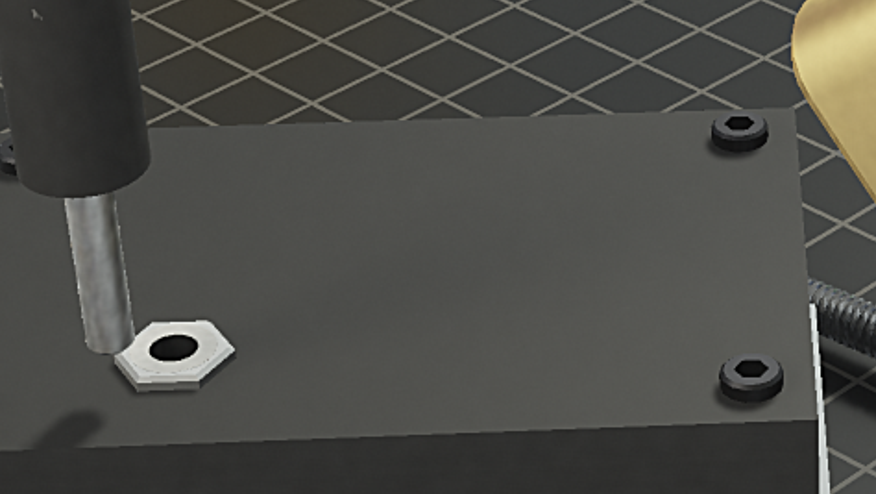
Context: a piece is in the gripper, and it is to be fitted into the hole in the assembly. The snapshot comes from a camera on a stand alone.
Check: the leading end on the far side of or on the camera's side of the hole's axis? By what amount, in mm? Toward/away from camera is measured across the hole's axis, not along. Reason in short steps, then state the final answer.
Leading end at [111, 346], hole at [173, 348]
Gap along the axis ≈ 3.2 mm
Pushed straight in, it lands at [116, 377]
Its miss has a component of 20.4 px towards the camera
Scale that way ≈ 6.45 px/mm
Offset = 20.4 / 6.45 = 3.2 mm
Final answer: Camera's side, 3.2 mm
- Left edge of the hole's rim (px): [148, 352]
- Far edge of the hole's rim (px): [171, 335]
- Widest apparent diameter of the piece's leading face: 34 px
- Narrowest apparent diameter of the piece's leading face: 18 px
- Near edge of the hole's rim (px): [175, 361]
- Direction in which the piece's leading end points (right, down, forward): [-0.01, 0.85, 0.52]
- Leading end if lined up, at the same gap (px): [169, 317]
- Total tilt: 0°
